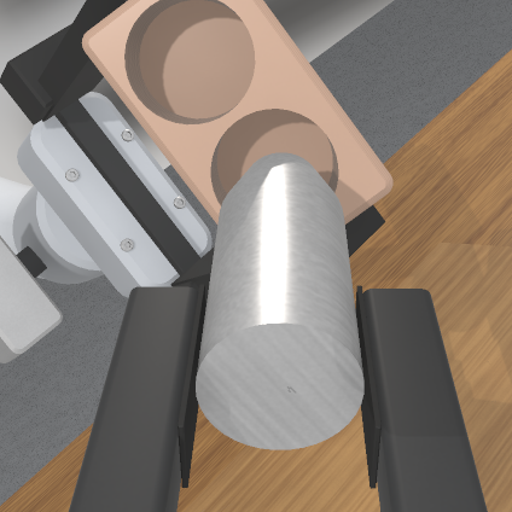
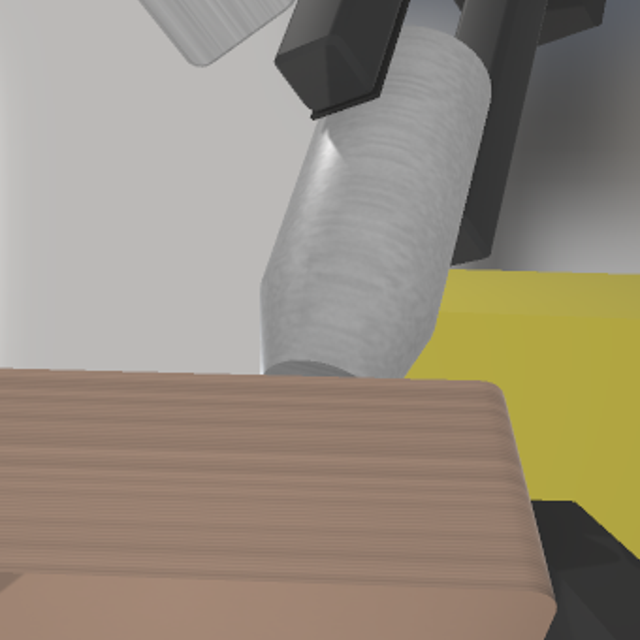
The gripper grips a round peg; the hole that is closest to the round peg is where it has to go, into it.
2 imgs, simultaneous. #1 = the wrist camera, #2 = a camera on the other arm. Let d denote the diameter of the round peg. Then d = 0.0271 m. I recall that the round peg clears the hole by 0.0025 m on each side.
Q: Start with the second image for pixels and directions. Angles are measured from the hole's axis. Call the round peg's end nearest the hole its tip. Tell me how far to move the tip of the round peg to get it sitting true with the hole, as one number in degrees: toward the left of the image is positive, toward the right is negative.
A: -18°

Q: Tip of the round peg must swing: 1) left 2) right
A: 2

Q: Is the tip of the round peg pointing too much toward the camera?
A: No

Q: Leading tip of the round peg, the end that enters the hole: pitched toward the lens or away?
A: Away

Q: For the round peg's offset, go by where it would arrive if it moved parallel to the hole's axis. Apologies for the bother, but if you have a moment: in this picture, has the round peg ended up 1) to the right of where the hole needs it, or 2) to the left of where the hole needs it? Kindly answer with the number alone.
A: 1

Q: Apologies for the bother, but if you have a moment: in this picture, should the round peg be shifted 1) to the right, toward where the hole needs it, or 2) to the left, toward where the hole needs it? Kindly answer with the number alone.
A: 2

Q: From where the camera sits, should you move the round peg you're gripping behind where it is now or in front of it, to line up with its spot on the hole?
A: In front

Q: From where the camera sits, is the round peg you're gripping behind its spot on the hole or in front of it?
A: Behind

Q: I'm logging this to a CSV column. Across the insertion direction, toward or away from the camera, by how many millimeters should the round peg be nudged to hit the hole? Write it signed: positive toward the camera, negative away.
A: 1.0
